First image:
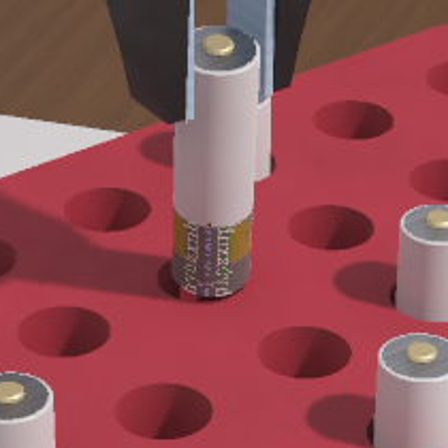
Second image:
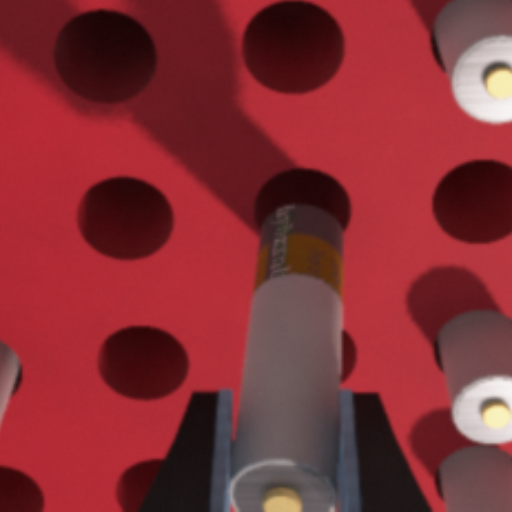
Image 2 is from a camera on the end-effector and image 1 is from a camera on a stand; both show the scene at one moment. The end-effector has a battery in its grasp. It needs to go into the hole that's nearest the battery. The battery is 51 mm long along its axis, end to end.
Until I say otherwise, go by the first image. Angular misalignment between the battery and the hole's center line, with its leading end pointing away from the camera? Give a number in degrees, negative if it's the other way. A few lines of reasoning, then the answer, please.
If it were straight, the battery would be seen about 58° from end-on
It's seen about 49° from end-on
Its back end leans 58 - 49 = 9° towards the camera, so its leading end points away from the camera
So: 9
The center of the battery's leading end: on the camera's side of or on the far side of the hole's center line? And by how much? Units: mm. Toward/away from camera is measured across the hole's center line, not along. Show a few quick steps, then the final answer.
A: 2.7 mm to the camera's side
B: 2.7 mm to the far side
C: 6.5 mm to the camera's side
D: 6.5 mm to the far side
The first image: leading end at (210, 272), hole at (201, 277)
The second image: leading end at (302, 236), hole at (302, 210)
Let g be the gap along the axis, d the offset away from the first image's camera, and s the offset to the right in the first image
s ≈ 1.7 mm
In the first image it looks 1.0 mm out along the axis: 0.85 g + 0.53 d = 1.0
In the second image it looks 4.2 mm out along the axis: 0.53 g - 0.69 d + 0.49 s = 4.2
Solving: g = 2.9 mm, d = -2.7 mm
So: A
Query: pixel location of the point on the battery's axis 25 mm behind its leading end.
(214, 164)
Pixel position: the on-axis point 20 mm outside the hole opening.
(201, 183)
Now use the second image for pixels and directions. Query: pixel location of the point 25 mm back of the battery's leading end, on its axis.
(293, 349)
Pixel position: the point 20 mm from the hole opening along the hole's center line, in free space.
(304, 281)
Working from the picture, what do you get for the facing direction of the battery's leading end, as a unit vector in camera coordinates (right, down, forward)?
[0.07, -0.47, 0.88]
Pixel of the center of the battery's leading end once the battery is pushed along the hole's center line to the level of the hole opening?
(301, 226)
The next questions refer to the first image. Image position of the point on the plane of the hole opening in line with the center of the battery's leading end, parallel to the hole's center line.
(210, 285)
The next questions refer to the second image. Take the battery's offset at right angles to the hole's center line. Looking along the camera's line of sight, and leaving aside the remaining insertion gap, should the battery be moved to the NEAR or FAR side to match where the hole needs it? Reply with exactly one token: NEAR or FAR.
NEAR
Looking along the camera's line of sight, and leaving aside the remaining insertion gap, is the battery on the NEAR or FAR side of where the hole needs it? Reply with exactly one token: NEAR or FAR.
FAR
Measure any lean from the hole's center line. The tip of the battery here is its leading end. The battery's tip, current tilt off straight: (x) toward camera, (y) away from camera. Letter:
x
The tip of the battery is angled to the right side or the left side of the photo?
It is angled to the right side.
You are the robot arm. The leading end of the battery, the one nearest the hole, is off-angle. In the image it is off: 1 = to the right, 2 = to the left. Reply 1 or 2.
1
